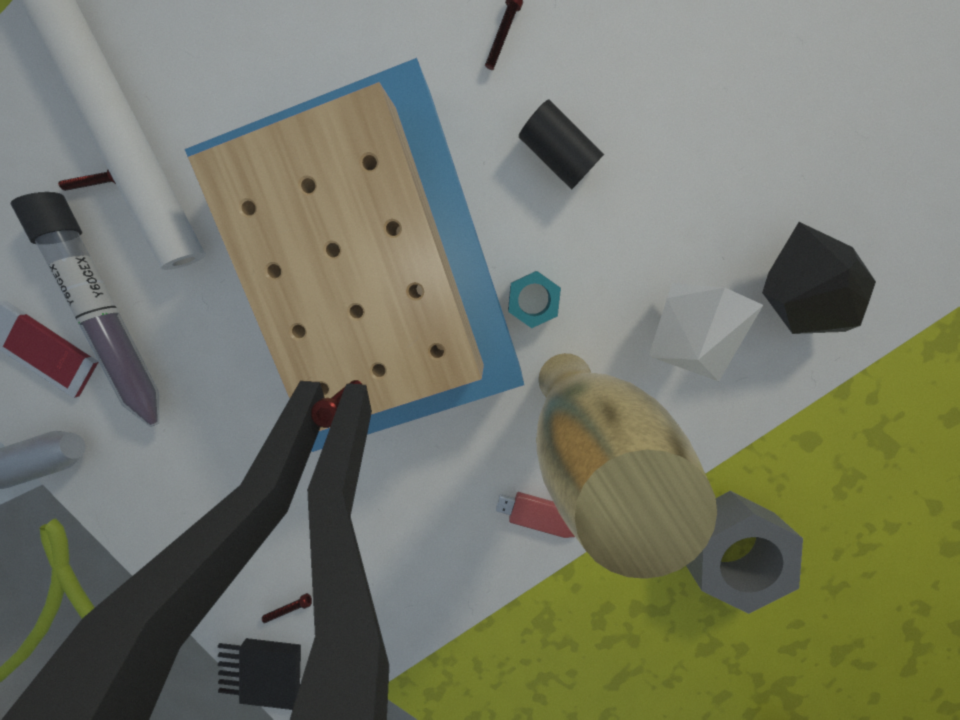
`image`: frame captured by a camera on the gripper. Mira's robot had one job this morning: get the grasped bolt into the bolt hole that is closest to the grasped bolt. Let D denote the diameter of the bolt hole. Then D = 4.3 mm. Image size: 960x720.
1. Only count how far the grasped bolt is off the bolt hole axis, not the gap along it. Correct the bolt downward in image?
Yes
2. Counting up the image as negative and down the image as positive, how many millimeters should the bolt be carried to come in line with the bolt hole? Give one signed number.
+0.7 mm
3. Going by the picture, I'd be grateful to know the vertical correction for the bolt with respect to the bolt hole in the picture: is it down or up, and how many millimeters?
Down, 0.7 mm
